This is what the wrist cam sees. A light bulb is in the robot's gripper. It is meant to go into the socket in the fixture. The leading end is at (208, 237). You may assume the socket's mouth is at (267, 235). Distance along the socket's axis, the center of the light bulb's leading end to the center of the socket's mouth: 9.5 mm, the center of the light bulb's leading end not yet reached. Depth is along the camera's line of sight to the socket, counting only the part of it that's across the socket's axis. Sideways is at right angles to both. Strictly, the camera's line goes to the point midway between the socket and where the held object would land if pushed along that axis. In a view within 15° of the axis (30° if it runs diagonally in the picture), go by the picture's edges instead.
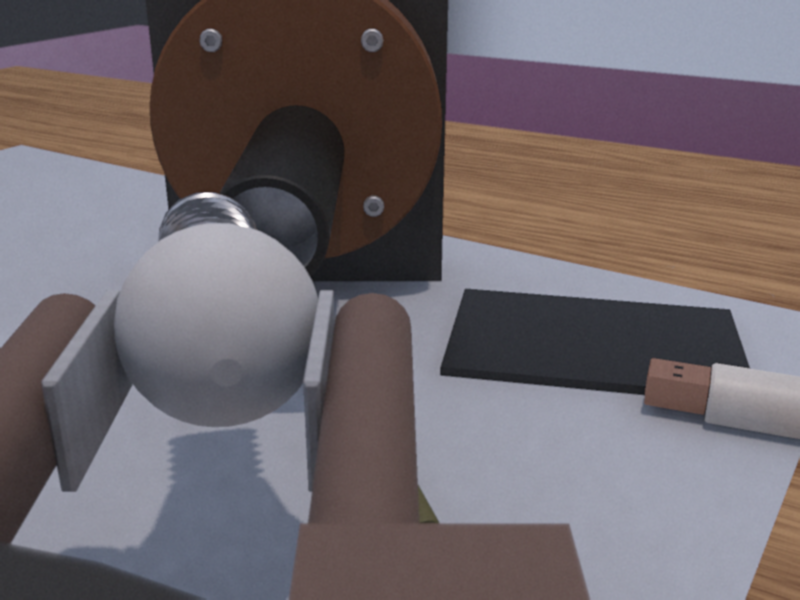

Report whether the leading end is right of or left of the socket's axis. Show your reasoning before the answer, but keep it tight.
Leading end at (208, 237), socket at (267, 235)
Gap along the axis ≈ 9.5 mm
Pushed straight in, it lands at (217, 219)
Its miss has a component of 52.0 px left
Scale that way ≈ 5.6 px/mm
Offset = 52.0 / 5.6 = 9.3 mm
=> Left
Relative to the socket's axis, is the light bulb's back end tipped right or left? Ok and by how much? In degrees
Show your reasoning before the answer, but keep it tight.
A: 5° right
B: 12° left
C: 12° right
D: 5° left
Leading end at (208, 237)
30 mm back along its center line: (218, 310)
If it were straight, that would be at (168, 312)
The difference has a component of 44.7 px right
At about 7.22 px/mm, that's 44.7 / 7.22 = 6.2 mm
Its back end leans asin(6.2 / 30) = 12° that way, so its leading end points left
=> C
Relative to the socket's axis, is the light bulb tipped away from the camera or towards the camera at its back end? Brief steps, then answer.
Leading end at (208, 237)
30 mm back along its center line: (218, 310)
If it were straight, that would be at (168, 312)
The difference has a component of 19.2 px towards the camera
At about 6.29 px/mm, that's 19.2 / 6.29 = 3.1 mm
Its back end leans asin(3.1 / 30) = 6° that way, so its leading end points away from the camera
=> Towards
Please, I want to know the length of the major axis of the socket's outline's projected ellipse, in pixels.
101 px
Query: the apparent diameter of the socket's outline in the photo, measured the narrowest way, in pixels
92 px
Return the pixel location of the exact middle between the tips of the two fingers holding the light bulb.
(224, 338)
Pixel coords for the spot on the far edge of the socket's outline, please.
(248, 276)
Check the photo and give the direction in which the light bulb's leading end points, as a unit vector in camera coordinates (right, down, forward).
[-0.23, -0.40, 0.89]
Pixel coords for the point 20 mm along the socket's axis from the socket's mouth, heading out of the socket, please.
(252, 278)
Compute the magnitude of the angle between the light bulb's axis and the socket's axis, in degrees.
13°
